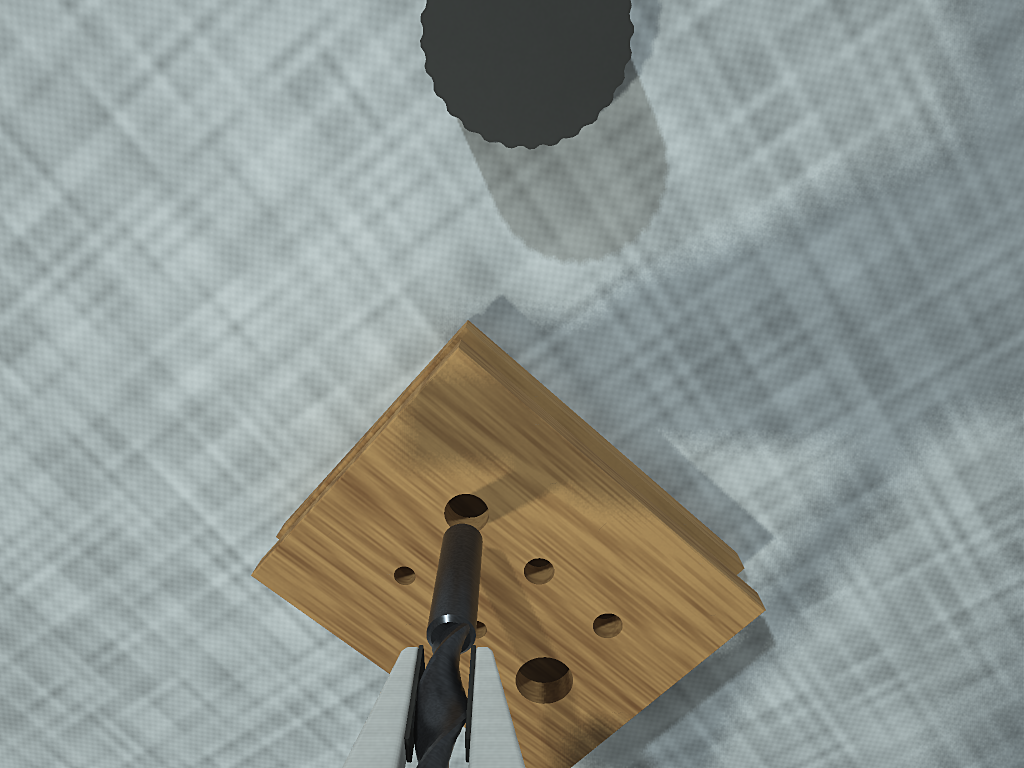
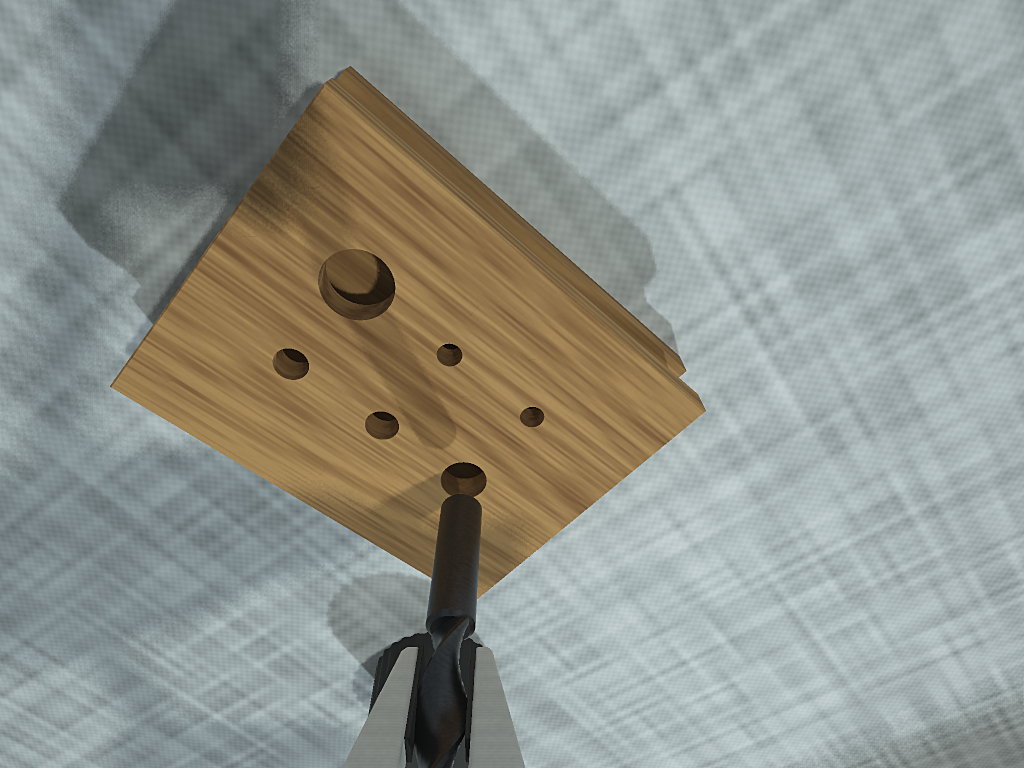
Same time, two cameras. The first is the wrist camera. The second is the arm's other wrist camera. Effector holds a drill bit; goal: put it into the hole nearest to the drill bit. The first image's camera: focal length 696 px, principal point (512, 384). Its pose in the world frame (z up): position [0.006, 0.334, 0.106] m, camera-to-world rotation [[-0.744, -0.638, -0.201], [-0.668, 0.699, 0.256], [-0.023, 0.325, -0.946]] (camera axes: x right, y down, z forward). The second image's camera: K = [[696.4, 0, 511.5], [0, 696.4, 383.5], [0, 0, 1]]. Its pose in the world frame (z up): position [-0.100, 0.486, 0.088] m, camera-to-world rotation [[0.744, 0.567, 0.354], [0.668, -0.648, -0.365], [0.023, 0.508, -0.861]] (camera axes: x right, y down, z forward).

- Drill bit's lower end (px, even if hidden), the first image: (463, 539)
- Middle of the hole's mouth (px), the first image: (466, 513)
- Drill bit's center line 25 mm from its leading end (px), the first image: (454, 610)
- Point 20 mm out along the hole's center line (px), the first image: (458, 561)
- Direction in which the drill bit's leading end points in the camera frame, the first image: [0.00, -0.33, 0.94]
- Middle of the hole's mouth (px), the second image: (463, 480)
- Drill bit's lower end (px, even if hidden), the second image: (461, 507)
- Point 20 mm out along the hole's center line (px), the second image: (460, 541)
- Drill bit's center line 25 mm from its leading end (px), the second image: (453, 595)
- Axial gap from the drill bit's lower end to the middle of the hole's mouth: 10 mm
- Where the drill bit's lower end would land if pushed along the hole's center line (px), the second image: (463, 478)
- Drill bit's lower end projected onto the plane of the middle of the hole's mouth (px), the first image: (466, 516)
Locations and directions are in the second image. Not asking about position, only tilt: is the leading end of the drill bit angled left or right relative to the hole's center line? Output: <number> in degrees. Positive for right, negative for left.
1
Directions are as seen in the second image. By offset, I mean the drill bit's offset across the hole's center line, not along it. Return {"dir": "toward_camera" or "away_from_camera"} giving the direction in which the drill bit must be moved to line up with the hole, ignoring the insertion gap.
{"dir": "away_from_camera"}
